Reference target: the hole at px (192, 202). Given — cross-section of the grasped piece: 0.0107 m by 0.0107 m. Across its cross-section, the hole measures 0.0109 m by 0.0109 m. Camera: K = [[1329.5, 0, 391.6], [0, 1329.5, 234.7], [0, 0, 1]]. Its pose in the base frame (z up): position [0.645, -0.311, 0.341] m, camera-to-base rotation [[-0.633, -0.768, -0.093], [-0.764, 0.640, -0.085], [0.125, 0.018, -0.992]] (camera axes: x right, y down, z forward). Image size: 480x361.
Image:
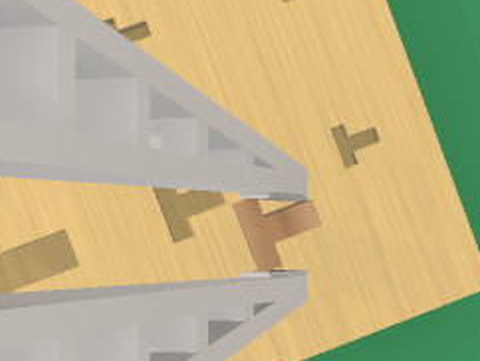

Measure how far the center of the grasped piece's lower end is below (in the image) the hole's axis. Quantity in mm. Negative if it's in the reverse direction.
4
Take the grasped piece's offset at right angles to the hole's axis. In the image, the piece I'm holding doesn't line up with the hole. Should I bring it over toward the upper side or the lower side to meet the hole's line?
upper
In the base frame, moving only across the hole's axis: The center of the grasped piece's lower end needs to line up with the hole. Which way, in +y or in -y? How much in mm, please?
8 mm +y
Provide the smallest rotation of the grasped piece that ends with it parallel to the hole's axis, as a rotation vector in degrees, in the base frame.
[0, 0, 0]
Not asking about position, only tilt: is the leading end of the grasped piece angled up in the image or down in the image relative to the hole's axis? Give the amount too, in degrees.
0.0 degrees
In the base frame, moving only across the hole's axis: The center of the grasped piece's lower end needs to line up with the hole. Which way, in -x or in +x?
+x
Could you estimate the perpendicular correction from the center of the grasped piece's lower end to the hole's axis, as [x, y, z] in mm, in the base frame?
[11.5, 8.4, 0.0]
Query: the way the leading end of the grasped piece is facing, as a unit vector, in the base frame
[0.00, 0.00, -1.00]
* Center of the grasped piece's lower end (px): (273, 223)
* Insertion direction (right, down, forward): [-0.12, -0.02, 0.99]
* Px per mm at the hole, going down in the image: 5.6
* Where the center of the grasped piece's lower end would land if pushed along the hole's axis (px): (270, 222)
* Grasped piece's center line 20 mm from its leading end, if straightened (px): (277, 224)
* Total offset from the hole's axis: 14 mm
